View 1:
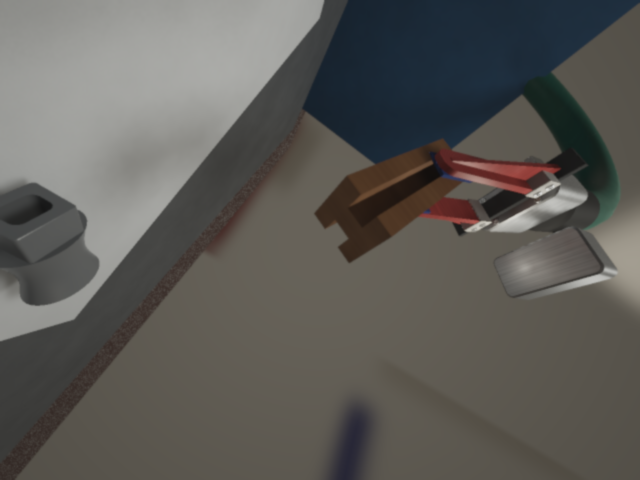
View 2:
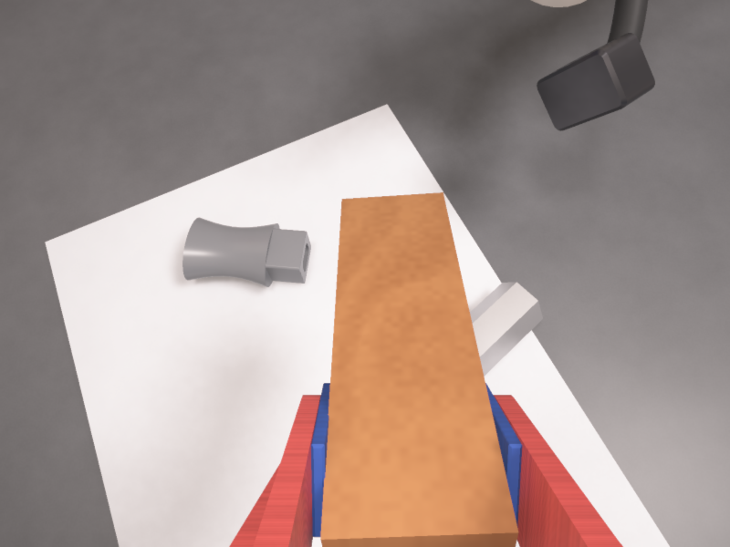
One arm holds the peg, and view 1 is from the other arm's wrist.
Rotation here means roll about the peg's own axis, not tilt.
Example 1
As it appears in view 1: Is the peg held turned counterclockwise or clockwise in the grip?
clockwise
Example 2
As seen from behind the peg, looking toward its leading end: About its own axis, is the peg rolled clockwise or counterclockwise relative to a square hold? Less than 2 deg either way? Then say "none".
counterclockwise
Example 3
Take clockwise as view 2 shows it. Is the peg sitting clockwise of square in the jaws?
no
